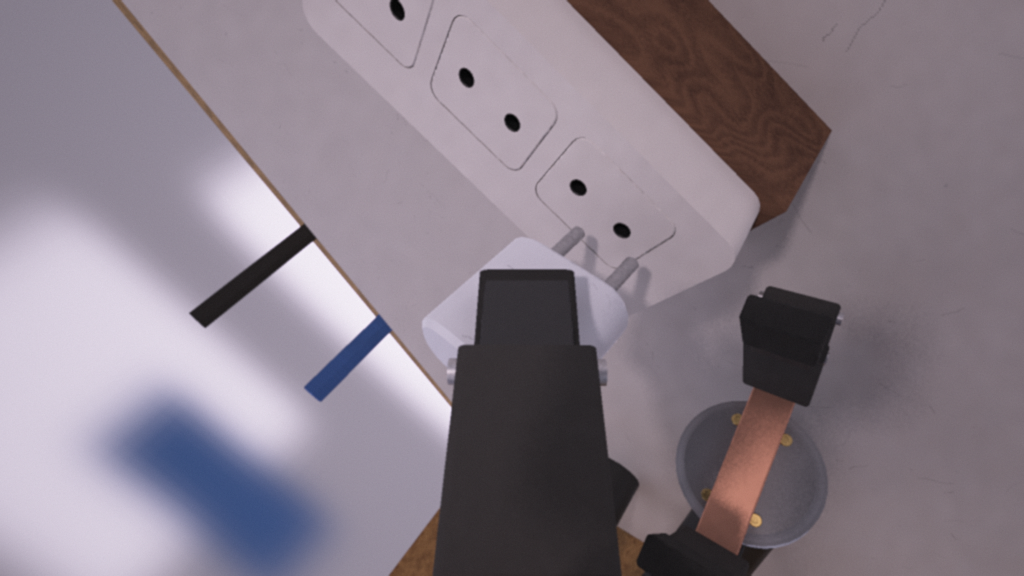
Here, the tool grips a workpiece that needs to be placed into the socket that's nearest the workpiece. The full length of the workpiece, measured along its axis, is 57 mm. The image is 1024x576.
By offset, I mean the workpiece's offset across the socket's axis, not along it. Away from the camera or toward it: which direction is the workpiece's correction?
Toward the camera.

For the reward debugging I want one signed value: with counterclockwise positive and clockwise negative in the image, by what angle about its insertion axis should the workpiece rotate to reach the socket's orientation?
-29°

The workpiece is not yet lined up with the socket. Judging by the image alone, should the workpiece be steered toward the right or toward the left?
Toward the left

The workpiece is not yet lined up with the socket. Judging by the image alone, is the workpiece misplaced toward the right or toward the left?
Toward the right

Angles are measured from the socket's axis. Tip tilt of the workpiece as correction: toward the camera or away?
As correction, the tip should be tilted 6° away from the camera.

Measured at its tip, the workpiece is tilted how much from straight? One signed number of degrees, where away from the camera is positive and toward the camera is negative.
-6°

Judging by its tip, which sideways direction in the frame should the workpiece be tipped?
Left

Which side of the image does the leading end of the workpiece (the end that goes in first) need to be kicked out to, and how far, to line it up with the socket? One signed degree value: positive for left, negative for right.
6°

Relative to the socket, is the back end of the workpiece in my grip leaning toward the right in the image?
No
